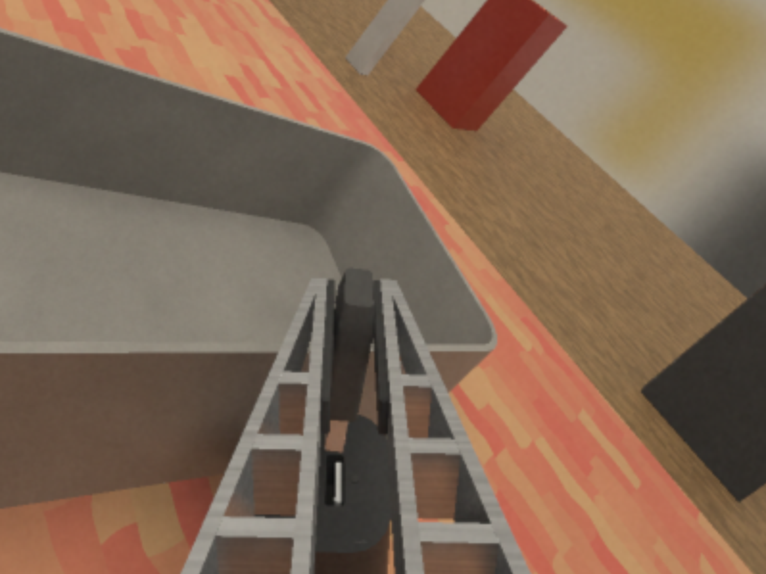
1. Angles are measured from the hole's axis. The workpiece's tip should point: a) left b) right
b
